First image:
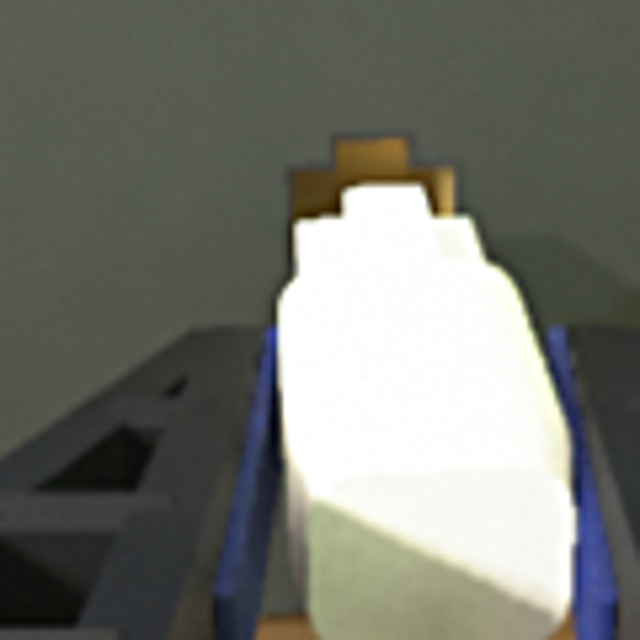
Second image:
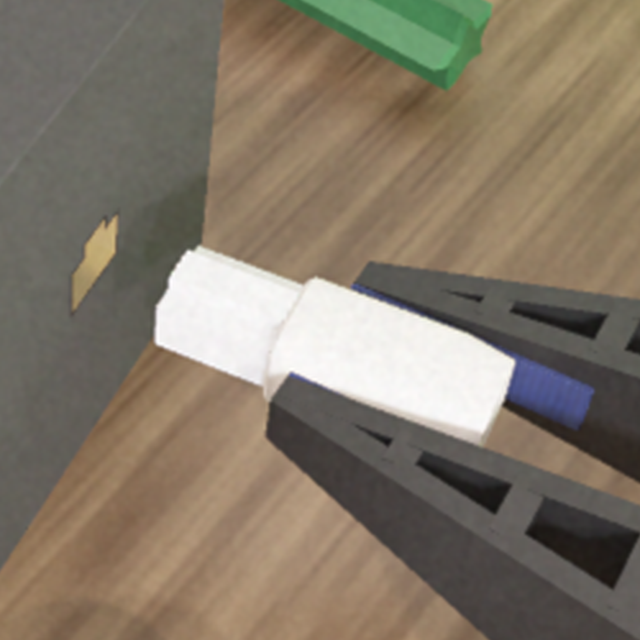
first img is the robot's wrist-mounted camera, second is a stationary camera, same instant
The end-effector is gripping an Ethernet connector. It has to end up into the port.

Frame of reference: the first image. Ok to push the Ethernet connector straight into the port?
Yes. It's lined up and straight, so slide it straight in.
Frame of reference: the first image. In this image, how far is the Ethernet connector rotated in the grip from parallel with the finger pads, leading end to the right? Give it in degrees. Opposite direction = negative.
-5
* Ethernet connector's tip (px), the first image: (383, 264)
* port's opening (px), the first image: (373, 213)
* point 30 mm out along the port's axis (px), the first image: (405, 374)
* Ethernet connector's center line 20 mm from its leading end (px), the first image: (406, 384)
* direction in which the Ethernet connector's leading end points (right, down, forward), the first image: [-0.08, -0.45, 0.89]
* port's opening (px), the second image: (94, 263)
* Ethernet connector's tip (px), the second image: (175, 293)
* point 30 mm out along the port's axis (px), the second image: (316, 347)
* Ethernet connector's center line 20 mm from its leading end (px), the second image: (325, 352)
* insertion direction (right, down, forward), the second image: [-0.88, -0.34, 0.33]
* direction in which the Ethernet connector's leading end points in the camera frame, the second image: [-0.88, -0.34, 0.32]
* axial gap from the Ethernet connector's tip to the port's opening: 11 mm
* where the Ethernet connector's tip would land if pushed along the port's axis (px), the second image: (94, 262)
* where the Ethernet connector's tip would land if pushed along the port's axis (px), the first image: (373, 212)
